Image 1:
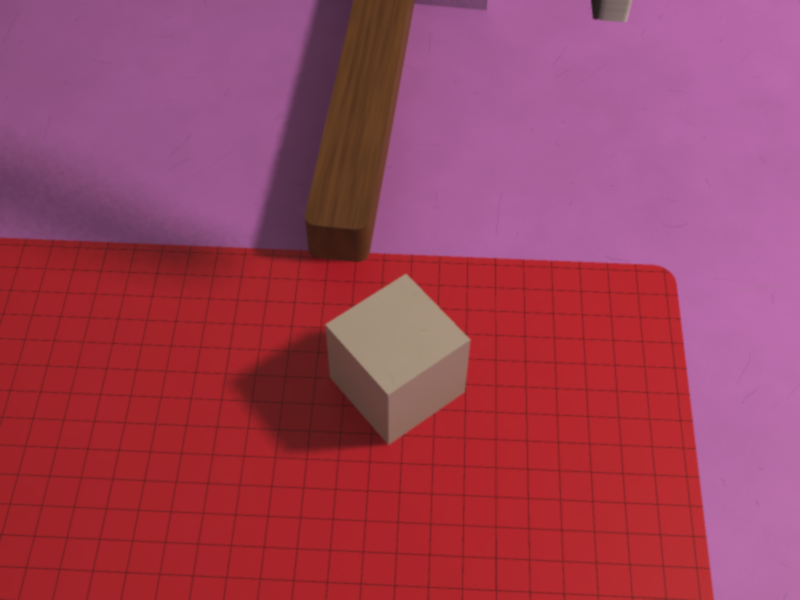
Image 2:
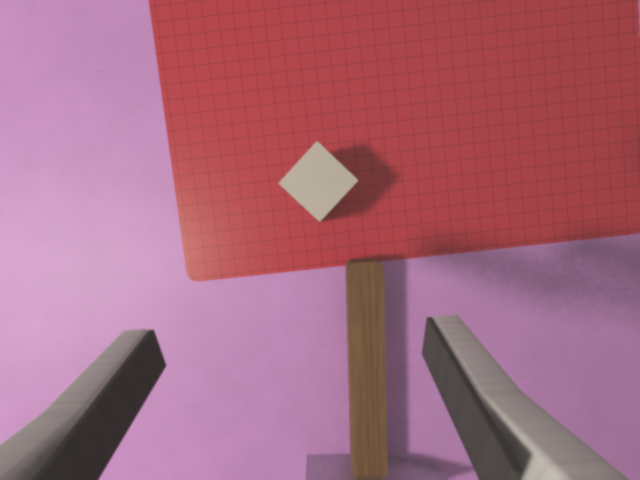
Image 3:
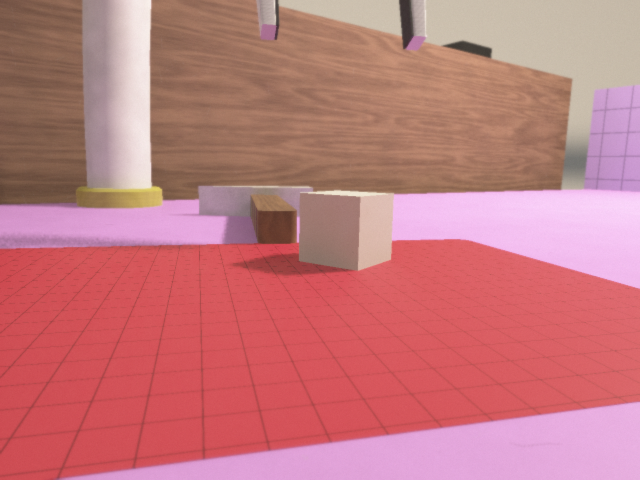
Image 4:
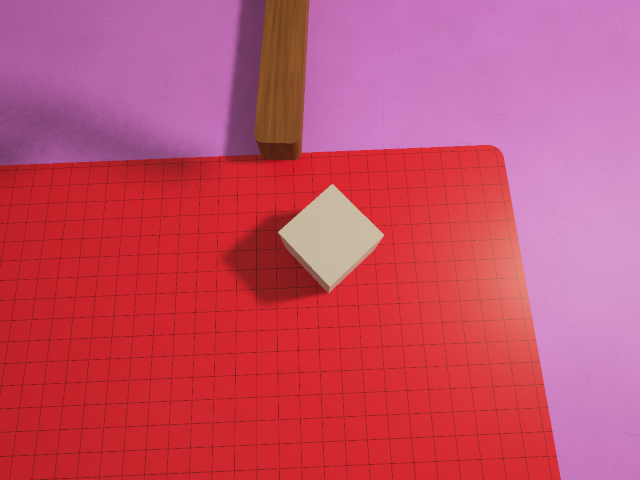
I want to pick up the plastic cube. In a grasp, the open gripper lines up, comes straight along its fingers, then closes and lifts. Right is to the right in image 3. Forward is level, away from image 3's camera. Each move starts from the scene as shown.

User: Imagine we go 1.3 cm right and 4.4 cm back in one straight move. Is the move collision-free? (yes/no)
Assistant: yes

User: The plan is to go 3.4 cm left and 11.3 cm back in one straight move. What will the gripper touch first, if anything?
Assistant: Nothing

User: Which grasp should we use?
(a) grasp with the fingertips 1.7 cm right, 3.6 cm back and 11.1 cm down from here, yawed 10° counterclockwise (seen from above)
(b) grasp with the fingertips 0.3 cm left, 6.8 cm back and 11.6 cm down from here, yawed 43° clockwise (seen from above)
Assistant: (b)

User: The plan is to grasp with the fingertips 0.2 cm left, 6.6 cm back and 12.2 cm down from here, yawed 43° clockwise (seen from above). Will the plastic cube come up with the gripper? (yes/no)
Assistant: yes

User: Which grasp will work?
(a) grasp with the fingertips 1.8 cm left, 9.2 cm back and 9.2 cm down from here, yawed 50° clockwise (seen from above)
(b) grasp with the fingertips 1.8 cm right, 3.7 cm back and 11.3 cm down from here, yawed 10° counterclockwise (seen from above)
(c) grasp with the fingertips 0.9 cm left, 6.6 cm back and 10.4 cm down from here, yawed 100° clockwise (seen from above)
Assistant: (c)

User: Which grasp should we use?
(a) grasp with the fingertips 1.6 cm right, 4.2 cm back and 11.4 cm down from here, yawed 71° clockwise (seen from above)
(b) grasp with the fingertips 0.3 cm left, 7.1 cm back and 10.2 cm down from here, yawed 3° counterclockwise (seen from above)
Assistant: (b)

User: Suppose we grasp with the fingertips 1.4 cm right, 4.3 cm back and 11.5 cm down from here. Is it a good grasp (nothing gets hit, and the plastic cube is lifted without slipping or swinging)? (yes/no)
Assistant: no

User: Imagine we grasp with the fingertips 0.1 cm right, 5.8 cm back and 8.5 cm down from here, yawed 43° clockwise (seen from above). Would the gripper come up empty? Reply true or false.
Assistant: true

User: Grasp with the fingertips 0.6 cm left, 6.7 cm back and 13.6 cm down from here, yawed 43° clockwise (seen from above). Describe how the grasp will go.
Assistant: A finger hits the table on the way in.
